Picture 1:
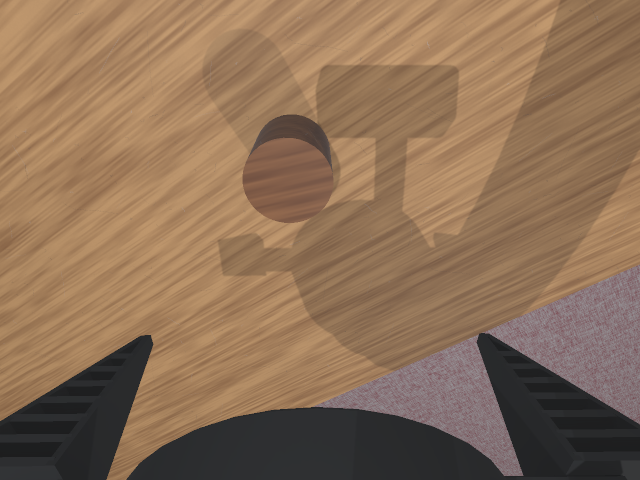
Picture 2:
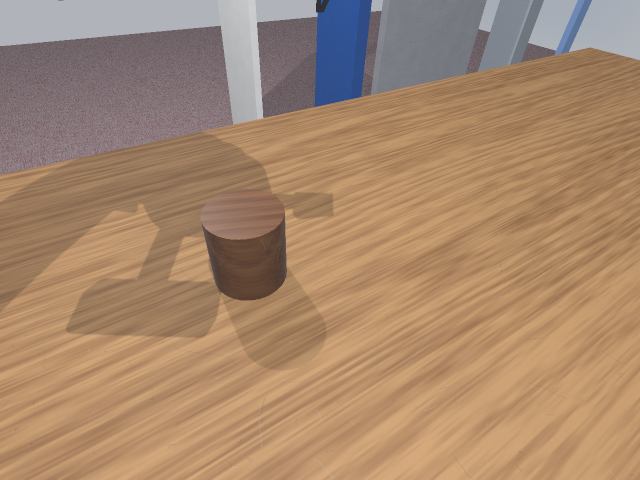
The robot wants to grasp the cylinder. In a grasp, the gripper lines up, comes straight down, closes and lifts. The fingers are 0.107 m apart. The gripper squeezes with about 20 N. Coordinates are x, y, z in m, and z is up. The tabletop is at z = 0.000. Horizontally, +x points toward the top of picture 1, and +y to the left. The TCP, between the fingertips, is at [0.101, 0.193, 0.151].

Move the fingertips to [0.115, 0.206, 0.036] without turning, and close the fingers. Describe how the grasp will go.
It's held firmly, and lifts cleanly.

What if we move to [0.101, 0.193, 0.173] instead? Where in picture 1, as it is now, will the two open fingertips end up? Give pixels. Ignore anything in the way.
[124, 395] and [505, 392]

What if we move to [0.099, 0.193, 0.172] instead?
[126, 398] and [503, 395]
